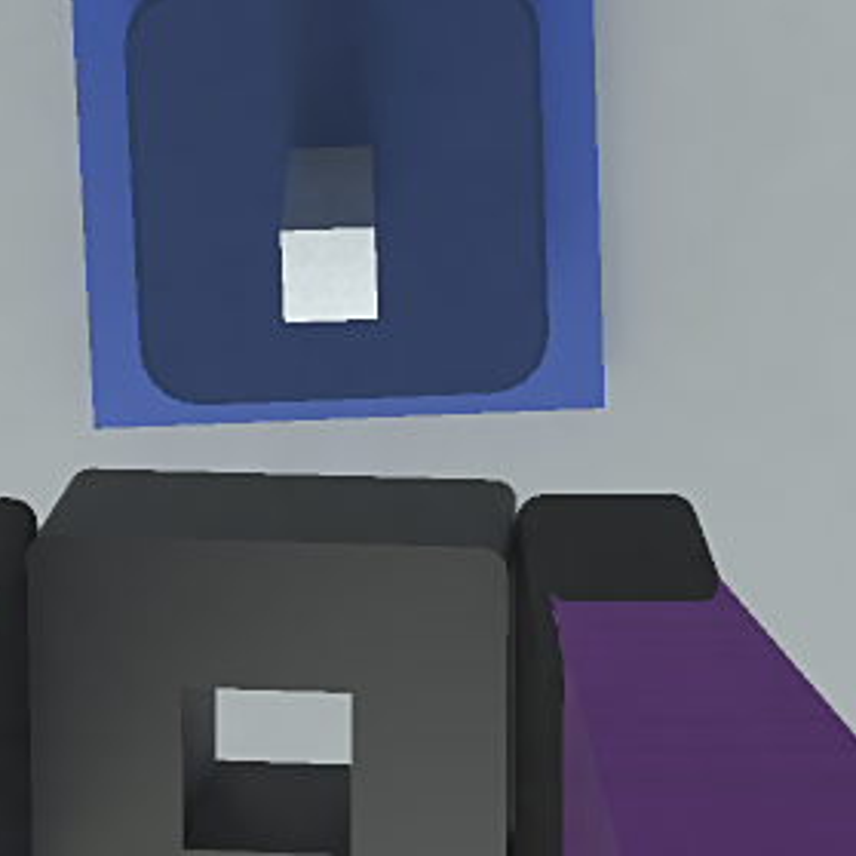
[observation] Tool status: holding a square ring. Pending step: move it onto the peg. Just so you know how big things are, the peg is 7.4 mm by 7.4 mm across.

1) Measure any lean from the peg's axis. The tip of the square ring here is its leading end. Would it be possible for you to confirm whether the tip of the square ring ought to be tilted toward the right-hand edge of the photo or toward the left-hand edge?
It ought to be tilted toward the left-hand edge.

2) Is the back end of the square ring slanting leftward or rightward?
It slants leftward.

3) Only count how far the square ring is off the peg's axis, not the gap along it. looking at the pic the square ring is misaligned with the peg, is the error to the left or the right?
to the left

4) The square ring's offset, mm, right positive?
-1 mm

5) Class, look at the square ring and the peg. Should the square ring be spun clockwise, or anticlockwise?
anticlockwise

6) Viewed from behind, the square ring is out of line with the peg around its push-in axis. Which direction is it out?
Clockwise

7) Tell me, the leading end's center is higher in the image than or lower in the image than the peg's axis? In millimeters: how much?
1 mm lower

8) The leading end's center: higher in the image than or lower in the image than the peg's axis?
Lower

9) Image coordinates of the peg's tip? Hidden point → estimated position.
(329, 275)

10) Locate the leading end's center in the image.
(294, 687)

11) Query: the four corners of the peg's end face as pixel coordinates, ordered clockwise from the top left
(280, 231), (374, 227), (377, 318), (284, 322)

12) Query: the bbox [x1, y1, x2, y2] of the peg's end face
[280, 227, 377, 322]

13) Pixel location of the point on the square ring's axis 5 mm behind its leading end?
(280, 728)

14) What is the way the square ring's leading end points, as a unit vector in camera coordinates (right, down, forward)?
[0.09, -0.14, 0.99]

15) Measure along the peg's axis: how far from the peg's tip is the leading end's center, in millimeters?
Unclear from nearly end-on: about 70 to 93 mm. A side view would help.

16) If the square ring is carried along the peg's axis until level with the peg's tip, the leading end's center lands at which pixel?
(317, 283)

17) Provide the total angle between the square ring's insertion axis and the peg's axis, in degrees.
6

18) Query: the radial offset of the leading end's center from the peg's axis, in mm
1
